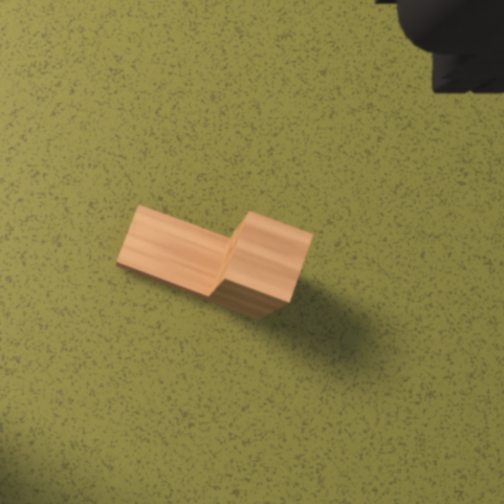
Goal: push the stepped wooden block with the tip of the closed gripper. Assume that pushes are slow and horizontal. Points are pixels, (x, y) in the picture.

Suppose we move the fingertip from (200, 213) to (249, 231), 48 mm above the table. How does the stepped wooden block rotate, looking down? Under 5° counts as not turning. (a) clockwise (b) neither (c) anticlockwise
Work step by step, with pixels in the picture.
In the picture, it goes mostly right.
The center of mass is at (232, 265). Projected to the push's height, it's at (240, 256).
The push's line passes above the center of mass.
Pushing right, above the center of mass, turns it clockwise.
Answer: a
